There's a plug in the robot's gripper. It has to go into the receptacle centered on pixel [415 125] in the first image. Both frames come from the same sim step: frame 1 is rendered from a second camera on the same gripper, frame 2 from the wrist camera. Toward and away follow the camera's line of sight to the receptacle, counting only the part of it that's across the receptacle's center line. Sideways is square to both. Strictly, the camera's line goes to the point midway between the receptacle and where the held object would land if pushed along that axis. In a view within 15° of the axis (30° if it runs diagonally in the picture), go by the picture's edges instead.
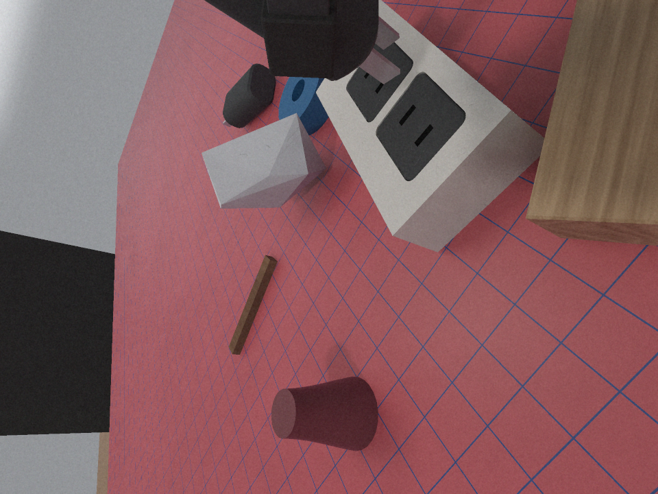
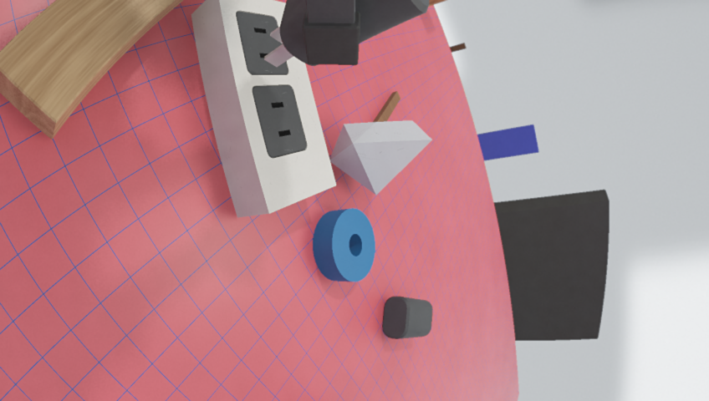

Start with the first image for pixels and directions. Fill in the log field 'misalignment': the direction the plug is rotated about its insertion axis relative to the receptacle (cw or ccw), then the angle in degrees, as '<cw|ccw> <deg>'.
cw 30.7
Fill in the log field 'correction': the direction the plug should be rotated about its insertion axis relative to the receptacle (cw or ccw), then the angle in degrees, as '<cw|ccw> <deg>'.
ccw 30.7
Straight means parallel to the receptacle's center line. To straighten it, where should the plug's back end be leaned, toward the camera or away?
It should be leaned away from the camera.
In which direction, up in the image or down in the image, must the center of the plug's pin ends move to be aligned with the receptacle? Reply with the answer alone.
down
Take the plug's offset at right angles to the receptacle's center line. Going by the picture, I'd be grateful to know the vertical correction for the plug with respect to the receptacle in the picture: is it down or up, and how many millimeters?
Down, 11.6 mm
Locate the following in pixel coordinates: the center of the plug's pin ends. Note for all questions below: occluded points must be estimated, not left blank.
(392, 59)
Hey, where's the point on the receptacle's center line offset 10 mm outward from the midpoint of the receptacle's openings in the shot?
(393, 111)
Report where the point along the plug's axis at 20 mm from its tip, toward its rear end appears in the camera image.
(343, 21)
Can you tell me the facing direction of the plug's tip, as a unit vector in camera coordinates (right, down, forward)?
[0.75, 0.21, 0.62]
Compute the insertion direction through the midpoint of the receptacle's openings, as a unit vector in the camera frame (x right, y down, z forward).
[0.79, 0.24, 0.57]
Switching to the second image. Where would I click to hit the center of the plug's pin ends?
(272, 50)
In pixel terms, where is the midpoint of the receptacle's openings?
(263, 43)
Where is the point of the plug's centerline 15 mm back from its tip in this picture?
(299, 32)
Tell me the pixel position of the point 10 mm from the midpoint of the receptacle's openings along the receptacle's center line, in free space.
(278, 33)
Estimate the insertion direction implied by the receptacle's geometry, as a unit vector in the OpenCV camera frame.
[-0.81, 0.11, 0.57]
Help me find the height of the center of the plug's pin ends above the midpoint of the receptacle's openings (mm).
14.2 mm
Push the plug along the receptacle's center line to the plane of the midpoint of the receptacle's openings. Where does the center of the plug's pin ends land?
(250, 63)
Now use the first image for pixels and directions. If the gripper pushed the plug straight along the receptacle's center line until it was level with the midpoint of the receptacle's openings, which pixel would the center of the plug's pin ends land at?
(423, 82)
